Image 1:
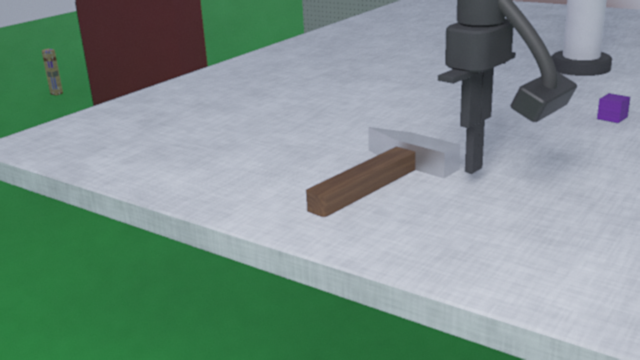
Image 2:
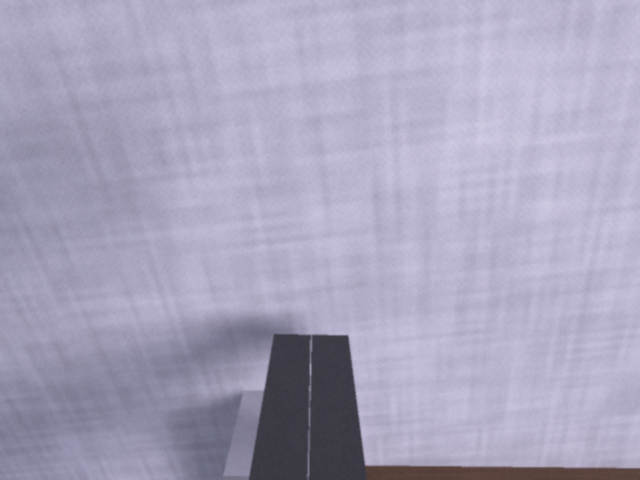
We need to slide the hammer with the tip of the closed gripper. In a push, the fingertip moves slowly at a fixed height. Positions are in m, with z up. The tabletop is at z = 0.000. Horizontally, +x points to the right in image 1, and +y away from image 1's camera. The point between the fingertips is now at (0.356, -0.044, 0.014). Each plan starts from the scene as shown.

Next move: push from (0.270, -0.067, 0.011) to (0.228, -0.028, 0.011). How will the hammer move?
It slides, and turns clockwise by about 25° (seen from above).

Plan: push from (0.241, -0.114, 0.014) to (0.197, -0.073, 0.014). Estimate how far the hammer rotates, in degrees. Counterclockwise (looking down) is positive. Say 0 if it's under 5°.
-14

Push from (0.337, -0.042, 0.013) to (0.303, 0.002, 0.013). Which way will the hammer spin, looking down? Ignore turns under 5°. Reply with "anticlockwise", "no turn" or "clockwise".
no turn

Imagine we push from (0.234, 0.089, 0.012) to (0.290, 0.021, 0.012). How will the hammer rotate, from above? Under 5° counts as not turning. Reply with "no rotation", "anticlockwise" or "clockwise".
no rotation

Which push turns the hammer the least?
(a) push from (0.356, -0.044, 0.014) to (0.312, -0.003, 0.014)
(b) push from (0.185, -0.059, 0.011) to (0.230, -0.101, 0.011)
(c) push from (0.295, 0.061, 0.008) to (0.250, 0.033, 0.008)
(a)

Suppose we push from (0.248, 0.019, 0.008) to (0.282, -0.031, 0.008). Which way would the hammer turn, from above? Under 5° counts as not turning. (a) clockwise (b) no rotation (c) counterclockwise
c

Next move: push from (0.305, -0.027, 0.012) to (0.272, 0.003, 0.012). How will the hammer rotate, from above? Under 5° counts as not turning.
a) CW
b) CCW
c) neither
a

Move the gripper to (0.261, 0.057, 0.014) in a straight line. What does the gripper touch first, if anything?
The hammer

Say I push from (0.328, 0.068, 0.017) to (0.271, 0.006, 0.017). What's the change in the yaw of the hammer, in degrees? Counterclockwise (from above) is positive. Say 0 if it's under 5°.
50

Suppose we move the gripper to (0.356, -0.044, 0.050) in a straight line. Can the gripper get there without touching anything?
Yes.
